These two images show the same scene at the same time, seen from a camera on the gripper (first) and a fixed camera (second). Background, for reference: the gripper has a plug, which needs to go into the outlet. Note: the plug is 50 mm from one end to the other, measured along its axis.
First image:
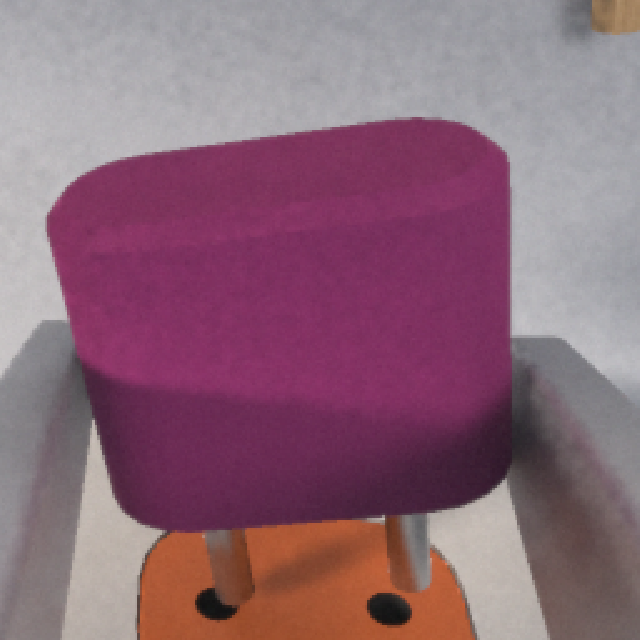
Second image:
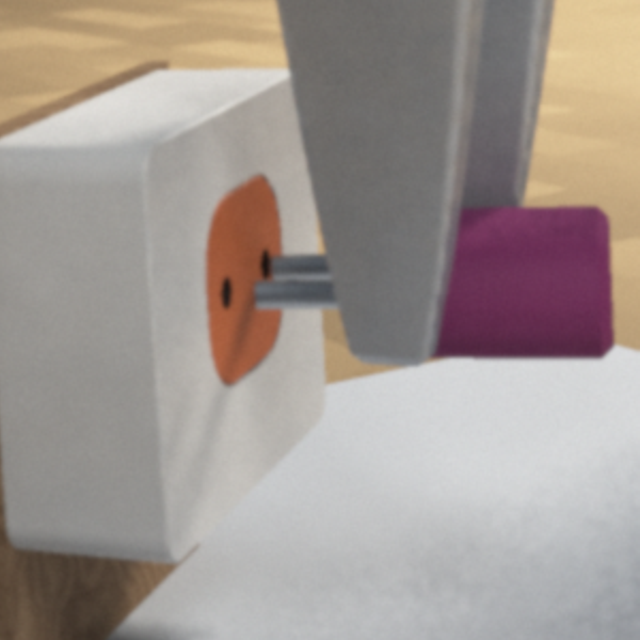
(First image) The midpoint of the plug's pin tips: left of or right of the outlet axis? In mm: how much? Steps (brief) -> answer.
Tip at (322, 587), outlet at (303, 606)
Gap along the axis ≈ 3.1 mm
Pushed straight in, it lands at (319, 607)
Its miss has a component of 16.9 px right
Scale that way ≈ 9.21 px/mm
Offset = 16.9 / 9.21 = 1.8 mm
=> 1.8 mm right
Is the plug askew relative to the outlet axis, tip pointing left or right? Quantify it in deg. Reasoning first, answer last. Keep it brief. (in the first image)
Tip at (322, 587)
50 mm back along its center line: (267, 174)
If it were straight, that would be at (370, 168)
The difference has a component of 101.5 px left
At about 11.81 px/mm, that's 101.5 / 11.81 = 8.6 mm
Its rear end leans asin(8.6 / 50) = 10° that way, so its tip points right
=> 10° right
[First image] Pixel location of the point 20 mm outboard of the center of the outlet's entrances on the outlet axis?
(317, 466)
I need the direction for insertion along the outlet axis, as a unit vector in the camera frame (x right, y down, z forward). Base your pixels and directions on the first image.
[0.01, 0.86, 0.51]
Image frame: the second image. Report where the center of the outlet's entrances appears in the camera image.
(246, 278)
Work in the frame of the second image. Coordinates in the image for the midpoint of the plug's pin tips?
(262, 281)
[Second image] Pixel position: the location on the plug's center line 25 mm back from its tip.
(431, 280)
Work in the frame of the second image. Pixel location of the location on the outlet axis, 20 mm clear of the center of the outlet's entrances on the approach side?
(375, 283)
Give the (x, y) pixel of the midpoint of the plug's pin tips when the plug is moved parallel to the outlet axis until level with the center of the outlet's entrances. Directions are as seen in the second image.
(242, 280)
